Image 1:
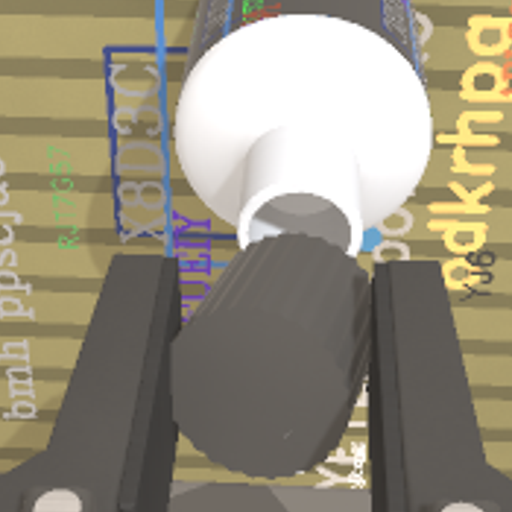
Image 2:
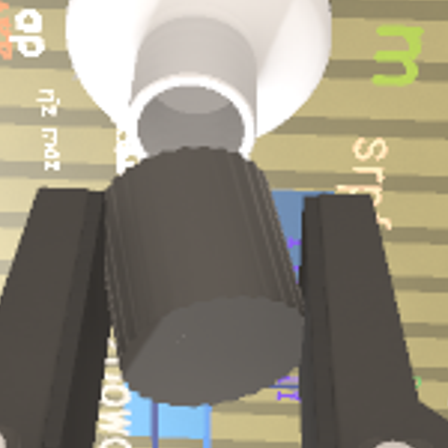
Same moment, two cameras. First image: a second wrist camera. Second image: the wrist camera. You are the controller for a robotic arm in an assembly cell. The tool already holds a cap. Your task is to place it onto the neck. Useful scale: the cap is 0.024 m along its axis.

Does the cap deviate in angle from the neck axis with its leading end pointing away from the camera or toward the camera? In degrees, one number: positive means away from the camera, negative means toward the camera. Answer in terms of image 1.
13
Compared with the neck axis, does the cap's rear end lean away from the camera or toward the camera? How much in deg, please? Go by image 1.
toward, 13°
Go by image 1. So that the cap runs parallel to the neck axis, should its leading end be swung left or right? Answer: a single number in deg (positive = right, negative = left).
-13
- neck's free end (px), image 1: (299, 235)
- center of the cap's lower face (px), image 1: (298, 310)
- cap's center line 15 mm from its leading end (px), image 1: (271, 361)
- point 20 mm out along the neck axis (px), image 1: (297, 320)
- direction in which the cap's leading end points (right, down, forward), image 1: [0.27, -0.32, 0.91]
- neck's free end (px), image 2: (190, 130)
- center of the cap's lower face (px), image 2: (183, 206)
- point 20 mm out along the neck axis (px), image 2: (184, 214)
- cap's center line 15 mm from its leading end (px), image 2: (203, 296)
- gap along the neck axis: 18 mm
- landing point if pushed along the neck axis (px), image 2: (189, 131)
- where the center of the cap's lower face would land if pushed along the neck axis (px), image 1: (300, 234)
